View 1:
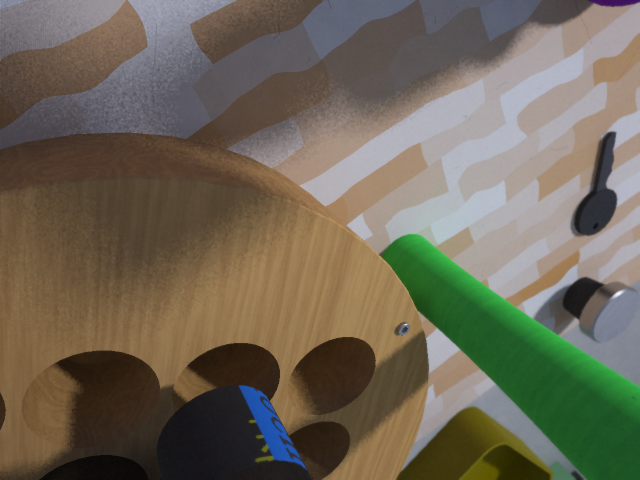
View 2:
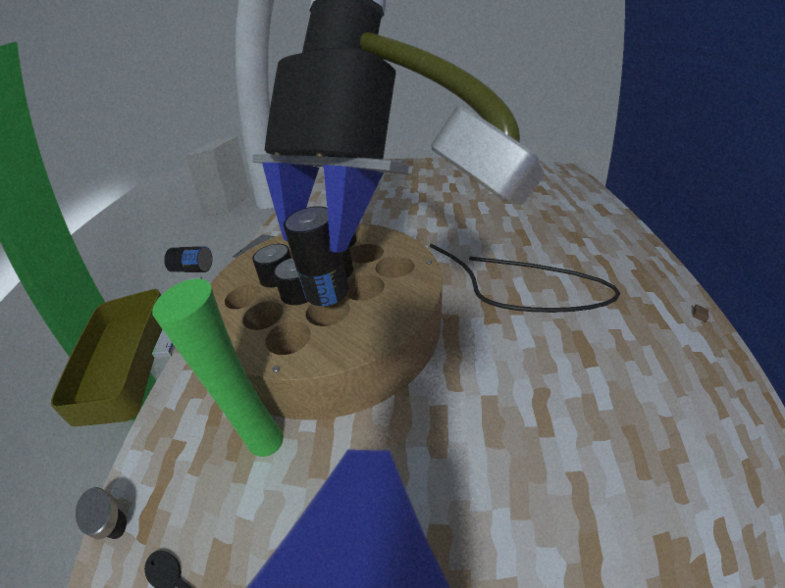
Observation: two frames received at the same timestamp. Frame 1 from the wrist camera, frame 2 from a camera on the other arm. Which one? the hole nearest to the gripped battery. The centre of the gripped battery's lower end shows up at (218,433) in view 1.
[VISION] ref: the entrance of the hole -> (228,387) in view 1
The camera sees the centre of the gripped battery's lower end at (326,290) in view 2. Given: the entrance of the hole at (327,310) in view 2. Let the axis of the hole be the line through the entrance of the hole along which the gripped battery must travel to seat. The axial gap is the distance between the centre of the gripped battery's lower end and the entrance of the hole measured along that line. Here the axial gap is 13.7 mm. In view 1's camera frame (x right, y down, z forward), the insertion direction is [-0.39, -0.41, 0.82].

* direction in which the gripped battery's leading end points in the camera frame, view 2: [0.06, 0.74, 0.67]

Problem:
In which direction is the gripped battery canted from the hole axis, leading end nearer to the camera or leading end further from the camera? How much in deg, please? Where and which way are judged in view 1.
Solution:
further, 1°

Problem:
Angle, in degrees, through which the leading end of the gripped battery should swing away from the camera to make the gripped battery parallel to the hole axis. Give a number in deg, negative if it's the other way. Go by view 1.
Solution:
-1
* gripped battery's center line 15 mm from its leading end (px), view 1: (234,476)
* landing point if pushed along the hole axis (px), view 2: (330,305)
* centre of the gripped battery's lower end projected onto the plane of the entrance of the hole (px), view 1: (209,398)

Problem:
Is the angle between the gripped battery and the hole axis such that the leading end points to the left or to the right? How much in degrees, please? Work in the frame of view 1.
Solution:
left, 4°

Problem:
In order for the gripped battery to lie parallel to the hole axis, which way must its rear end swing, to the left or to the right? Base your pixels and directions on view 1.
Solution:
left
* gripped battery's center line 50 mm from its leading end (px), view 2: (311,233)
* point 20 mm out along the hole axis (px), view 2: (322,289)

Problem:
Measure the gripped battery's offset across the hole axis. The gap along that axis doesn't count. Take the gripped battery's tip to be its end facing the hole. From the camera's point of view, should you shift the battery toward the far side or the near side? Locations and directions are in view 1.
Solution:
The near side

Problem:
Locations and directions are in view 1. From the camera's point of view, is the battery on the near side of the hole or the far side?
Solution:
The far side.

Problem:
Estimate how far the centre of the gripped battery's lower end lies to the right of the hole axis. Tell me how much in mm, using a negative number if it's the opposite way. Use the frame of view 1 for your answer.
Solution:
-6.4
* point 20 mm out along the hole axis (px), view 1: (244,438)
